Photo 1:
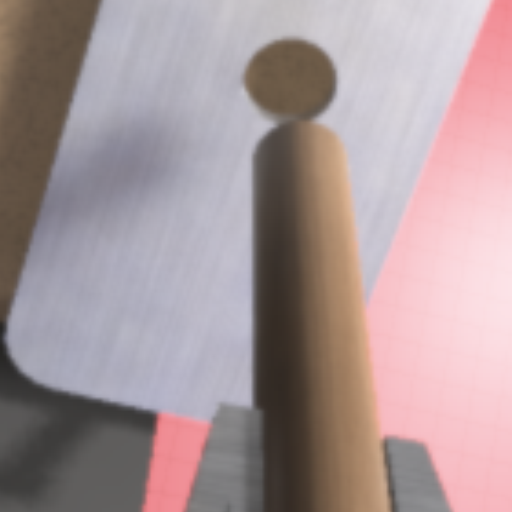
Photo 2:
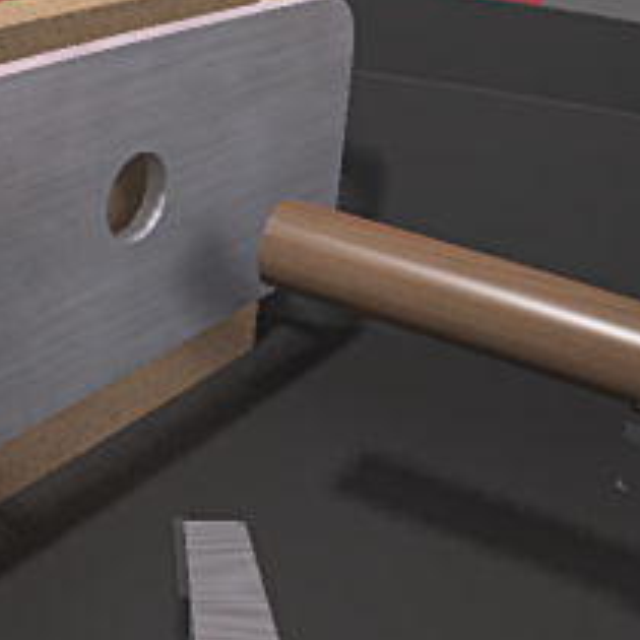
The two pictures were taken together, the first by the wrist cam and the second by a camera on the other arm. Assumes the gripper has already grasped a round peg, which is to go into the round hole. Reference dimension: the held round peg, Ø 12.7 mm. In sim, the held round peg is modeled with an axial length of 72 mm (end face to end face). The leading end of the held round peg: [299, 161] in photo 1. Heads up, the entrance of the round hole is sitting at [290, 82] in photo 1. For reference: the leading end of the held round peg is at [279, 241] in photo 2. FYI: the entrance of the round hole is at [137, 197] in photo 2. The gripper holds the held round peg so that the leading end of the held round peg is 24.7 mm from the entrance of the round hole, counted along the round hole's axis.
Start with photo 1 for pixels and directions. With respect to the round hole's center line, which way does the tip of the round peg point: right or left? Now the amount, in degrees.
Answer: right, 2.8 degrees
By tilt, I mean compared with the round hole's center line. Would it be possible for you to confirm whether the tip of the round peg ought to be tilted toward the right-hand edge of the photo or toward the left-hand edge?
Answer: It ought to be tilted toward the left-hand edge.
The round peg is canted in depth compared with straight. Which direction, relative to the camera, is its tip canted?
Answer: Toward the camera
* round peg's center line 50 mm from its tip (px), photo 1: [315, 421]
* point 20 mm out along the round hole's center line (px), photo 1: [299, 139]
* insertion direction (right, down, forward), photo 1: [-0.09, -0.38, 0.92]
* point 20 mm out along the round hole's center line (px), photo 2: [247, 235]
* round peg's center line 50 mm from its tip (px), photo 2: [624, 349]
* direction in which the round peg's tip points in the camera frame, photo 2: [-0.83, -0.29, 0.48]
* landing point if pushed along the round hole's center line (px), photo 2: [142, 195]
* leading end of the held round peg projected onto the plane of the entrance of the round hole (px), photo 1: [288, 89]
